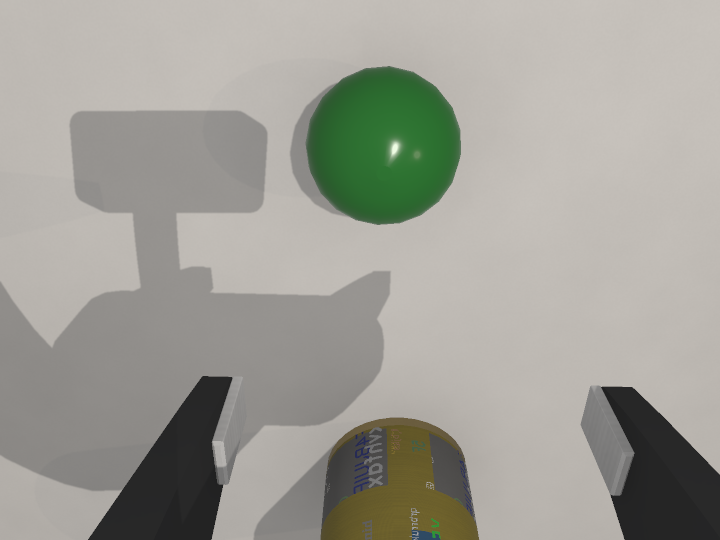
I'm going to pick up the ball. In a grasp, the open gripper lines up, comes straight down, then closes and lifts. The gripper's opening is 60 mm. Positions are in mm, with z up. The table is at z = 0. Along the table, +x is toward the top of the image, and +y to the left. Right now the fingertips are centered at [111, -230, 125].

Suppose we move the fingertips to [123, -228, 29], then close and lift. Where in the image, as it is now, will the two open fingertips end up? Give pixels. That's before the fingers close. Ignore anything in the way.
[291, 157] and [487, 161]

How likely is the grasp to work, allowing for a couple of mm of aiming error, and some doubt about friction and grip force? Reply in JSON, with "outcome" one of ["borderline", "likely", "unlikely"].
{"outcome": "likely"}

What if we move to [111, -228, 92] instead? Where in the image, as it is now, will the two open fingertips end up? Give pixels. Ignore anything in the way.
[261, 300] and [529, 307]

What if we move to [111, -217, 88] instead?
[219, 290] and [478, 296]

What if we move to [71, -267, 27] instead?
[411, 300] and [583, 304]
